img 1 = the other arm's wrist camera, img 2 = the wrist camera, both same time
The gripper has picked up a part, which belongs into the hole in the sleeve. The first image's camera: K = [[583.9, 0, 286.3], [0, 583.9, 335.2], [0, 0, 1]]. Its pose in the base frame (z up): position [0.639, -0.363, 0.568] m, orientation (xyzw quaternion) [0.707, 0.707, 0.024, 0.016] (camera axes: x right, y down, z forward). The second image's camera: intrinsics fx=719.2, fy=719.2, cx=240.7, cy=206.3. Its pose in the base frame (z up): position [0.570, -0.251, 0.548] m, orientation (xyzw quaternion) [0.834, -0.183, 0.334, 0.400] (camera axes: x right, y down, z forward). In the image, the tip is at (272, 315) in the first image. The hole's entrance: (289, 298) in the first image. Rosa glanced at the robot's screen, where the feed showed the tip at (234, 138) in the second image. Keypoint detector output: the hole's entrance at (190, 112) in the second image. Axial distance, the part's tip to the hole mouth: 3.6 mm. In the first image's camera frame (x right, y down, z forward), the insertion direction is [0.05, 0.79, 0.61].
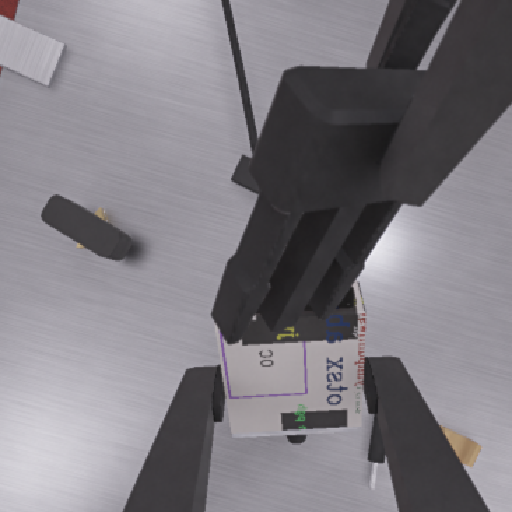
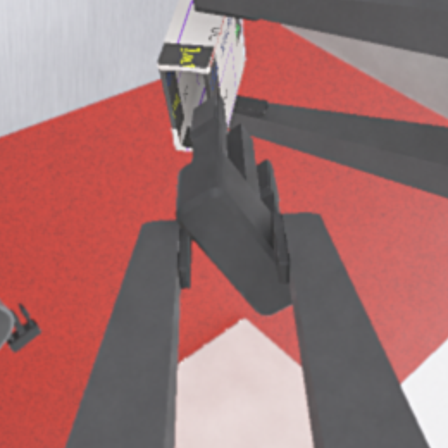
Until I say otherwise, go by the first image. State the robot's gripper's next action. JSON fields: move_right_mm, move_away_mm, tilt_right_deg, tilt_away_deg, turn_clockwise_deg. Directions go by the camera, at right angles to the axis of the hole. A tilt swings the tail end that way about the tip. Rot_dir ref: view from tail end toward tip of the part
{"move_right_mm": 3.2, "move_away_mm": 10.0, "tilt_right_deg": -22, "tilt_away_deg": 15, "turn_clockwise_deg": 31}
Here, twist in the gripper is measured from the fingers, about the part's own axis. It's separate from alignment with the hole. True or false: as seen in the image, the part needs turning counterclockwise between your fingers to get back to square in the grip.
False
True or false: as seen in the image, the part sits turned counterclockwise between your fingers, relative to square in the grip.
True
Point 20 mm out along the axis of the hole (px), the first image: (283, 200)
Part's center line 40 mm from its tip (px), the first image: (378, 116)
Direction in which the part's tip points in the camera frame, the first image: [-0.34, 0.58, 0.74]
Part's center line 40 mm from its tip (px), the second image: (241, 246)
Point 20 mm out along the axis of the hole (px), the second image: (168, 185)
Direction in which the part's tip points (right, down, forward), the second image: [-0.04, -0.54, 0.84]
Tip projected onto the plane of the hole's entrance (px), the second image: (237, 125)
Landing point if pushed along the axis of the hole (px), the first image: (273, 332)
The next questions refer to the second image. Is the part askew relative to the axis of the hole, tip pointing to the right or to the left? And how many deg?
Left, 7.1 degrees
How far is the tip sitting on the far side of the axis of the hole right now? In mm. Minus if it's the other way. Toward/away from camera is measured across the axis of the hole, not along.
0.2
